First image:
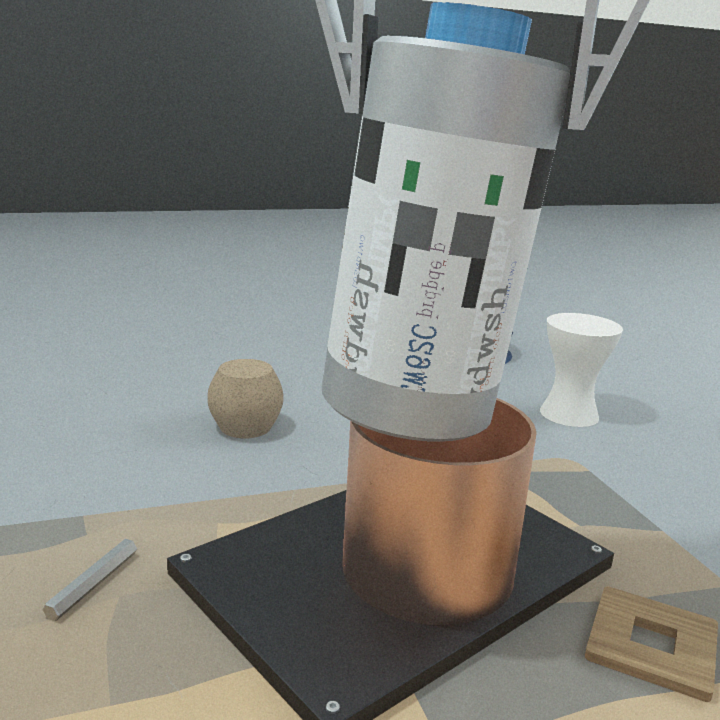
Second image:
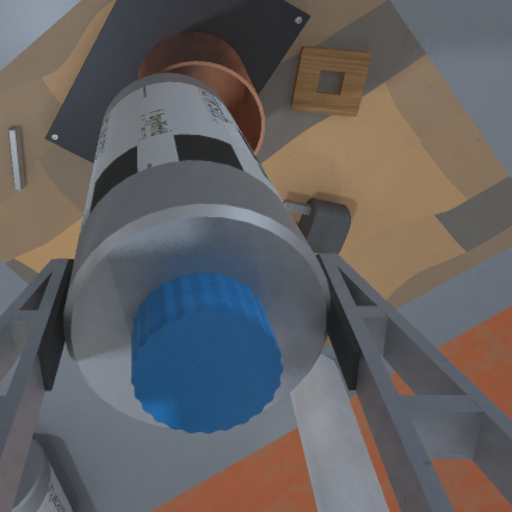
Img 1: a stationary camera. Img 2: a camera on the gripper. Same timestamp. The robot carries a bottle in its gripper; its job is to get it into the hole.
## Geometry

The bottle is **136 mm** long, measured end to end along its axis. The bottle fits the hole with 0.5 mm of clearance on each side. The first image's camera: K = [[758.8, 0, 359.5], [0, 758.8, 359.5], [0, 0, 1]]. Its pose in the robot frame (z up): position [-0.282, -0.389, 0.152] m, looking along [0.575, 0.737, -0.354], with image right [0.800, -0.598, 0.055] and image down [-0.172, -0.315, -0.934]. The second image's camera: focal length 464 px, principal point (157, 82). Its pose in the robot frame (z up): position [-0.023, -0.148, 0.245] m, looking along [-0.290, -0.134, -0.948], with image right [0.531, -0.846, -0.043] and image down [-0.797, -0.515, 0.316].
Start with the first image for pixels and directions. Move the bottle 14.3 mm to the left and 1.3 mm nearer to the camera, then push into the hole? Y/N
No. That move goes the wrong way. Swing the bottle's rear end 6° to the left, pivoting on its leading end. Move the bottle 14.3 mm to the right and 1.3 mm nearer to the camera. Then slide it straight in.
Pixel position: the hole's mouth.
(442, 420)
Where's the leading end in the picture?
(405, 404)
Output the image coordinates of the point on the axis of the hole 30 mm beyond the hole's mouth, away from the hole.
(450, 344)
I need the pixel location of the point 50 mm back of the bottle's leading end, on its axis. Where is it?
(430, 275)
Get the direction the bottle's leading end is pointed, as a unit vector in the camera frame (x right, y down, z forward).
[-0.16, 0.93, 0.33]
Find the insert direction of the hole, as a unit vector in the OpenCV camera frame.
[-0.05, 0.93, 0.35]
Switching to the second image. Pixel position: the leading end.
(166, 135)
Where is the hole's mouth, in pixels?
(195, 127)
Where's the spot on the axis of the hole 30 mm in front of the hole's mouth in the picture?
(197, 155)
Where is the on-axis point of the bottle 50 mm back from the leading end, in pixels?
(174, 182)
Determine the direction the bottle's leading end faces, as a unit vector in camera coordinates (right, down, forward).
[-0.04, -0.26, 0.96]
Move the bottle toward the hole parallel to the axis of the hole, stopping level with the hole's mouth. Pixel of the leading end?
(166, 131)
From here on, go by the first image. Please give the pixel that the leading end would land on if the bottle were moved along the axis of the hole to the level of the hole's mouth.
(404, 415)
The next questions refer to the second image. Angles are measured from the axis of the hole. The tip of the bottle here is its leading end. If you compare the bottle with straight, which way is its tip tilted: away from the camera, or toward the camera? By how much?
Away from the camera, 3 degrees
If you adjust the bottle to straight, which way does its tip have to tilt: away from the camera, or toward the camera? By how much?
Toward the camera, 3 degrees
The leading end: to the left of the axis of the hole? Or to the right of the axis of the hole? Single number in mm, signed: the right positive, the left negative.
-14.2
